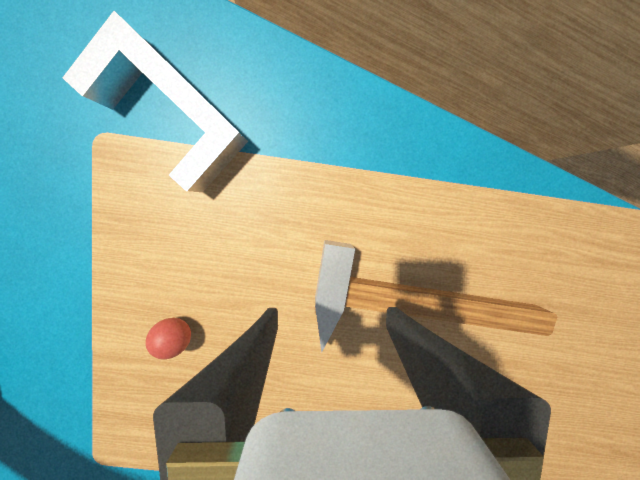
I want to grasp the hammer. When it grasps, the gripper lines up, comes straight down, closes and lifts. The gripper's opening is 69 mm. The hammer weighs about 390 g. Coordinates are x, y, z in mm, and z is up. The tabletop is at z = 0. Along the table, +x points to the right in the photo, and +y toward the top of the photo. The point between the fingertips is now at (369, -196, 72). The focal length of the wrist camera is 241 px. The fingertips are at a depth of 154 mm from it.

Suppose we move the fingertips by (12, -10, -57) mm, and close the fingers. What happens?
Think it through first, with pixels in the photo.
Open fingertips: (302, 298) and (380, 297)
Their height above the table: 15 mm
Way in: a finger hits the hammer at (381, 304).
Answer: A finger hits the hammer on the way in.
